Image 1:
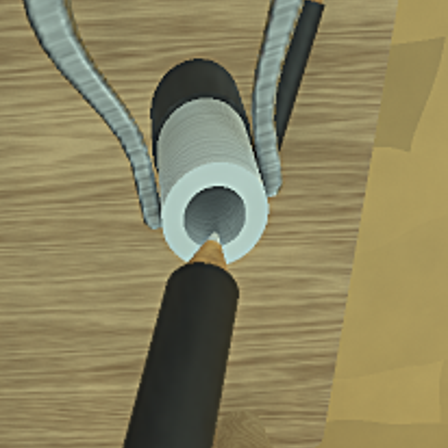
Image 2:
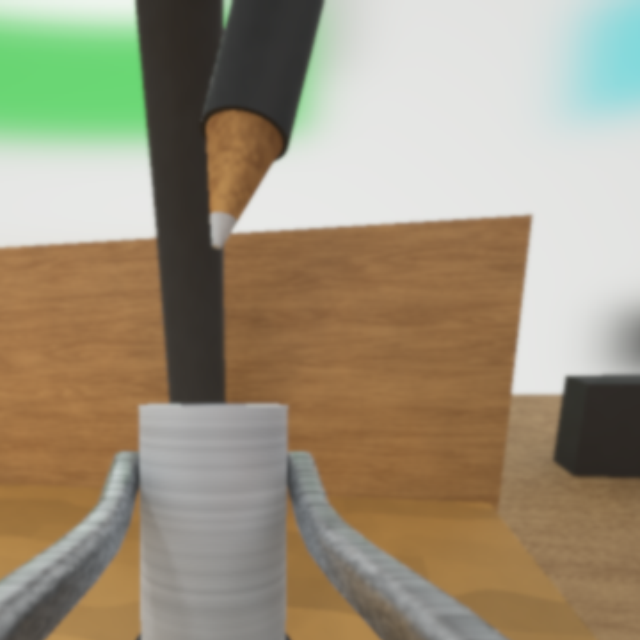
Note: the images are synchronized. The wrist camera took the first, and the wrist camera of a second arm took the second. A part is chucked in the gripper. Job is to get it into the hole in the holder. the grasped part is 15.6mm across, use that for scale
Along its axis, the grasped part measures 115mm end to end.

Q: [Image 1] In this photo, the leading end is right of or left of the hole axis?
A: left
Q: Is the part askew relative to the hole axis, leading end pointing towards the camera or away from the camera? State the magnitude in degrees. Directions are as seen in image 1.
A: towards, 6°
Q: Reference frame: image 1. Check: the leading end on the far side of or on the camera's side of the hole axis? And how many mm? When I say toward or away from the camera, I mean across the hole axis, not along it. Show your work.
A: Image 1: leading end at [214, 235], hole at [214, 218]
Image 2: leading end at [217, 246], hole at [213, 405]
Let g be the gap along the axis, d the offset away from image 1's camera, and s the offset to the right in image 1
s ≈ -0.7 mm
In image 1 it looks 3.7 mm out along the axis: 0.44 g + 0.9 d = 3.7
In image 2 it looks 26.9 mm out along the axis: 1.0 g + 0.02 d = 26.9
Solving: g = 27.1 mm, d = -9.1 mm
=> camera's side, 9.1 mm
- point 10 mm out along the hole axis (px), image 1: [218, 236]
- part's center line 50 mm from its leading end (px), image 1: [177, 402]
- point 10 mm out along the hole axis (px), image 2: [213, 352]
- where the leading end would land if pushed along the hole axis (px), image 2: [216, 406]
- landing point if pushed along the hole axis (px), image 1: [205, 184]
